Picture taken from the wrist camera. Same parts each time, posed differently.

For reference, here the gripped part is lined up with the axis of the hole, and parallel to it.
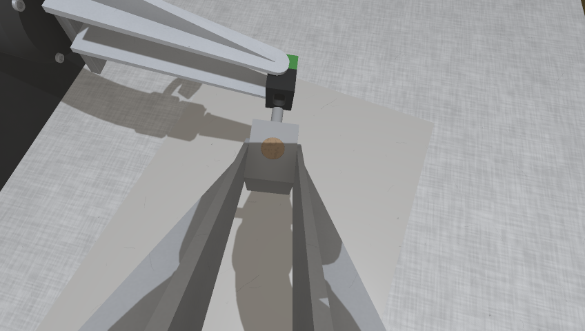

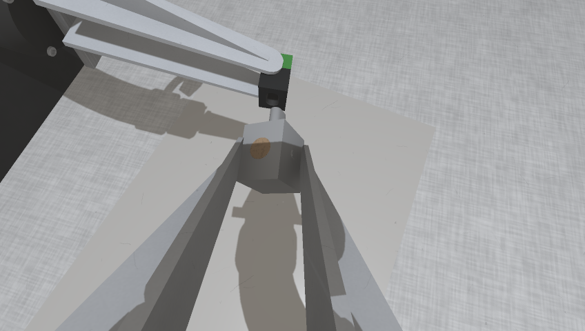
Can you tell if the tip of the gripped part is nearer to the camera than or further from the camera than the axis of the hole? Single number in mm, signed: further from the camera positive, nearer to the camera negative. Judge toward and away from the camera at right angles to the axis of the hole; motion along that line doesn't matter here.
1.4
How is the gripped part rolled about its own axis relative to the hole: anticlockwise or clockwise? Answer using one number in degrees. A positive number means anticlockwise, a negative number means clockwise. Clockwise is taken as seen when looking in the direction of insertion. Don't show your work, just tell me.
30
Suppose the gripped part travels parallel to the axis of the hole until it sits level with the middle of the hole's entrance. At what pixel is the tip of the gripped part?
[279, 102]
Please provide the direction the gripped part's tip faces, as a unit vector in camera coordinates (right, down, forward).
[0.09, -0.94, 0.33]
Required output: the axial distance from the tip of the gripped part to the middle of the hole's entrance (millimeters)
6.5

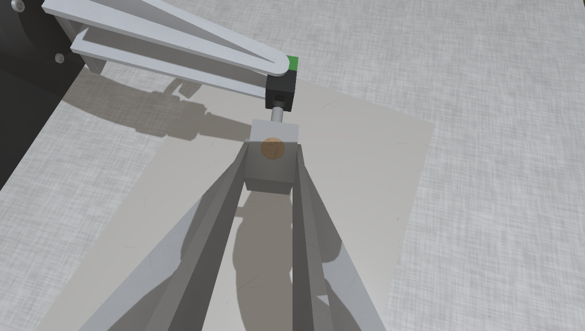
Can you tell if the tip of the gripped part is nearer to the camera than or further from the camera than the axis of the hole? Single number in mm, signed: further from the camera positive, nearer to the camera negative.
0.0
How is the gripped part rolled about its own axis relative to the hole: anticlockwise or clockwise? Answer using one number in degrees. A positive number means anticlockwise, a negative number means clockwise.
0
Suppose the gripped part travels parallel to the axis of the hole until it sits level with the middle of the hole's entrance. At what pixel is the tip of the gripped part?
[279, 101]
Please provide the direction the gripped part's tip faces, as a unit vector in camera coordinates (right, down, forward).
[0.09, -0.94, 0.33]
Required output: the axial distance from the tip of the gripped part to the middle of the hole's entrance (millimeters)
7.2

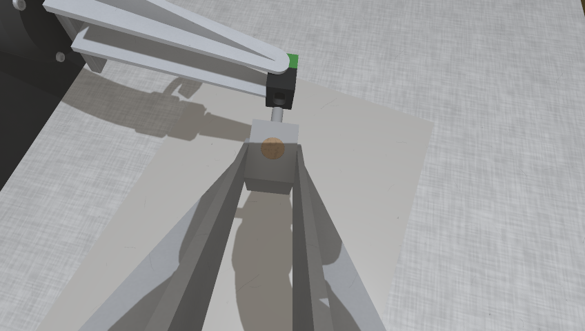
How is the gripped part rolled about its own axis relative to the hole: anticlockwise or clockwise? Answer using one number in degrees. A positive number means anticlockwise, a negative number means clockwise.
0
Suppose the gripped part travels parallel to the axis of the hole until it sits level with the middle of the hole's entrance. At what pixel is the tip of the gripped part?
[279, 98]
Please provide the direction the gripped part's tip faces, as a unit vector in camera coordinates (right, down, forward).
[0.09, -0.94, 0.33]
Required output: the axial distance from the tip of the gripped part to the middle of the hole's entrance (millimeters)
8.8
